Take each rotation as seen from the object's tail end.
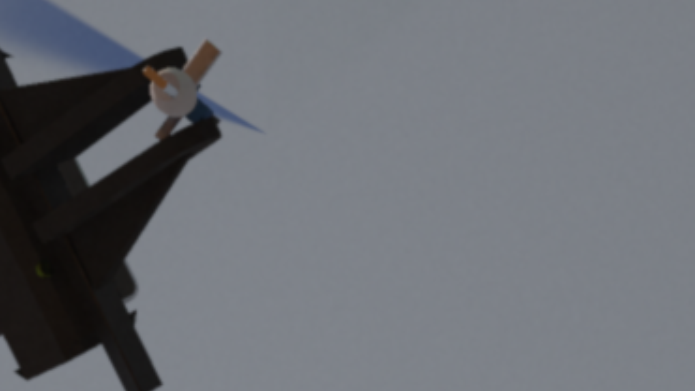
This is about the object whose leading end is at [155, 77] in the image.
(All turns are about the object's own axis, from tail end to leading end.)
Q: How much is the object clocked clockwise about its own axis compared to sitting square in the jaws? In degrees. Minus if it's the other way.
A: 25
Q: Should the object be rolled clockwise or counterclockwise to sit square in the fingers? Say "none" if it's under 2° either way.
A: Counterclockwise
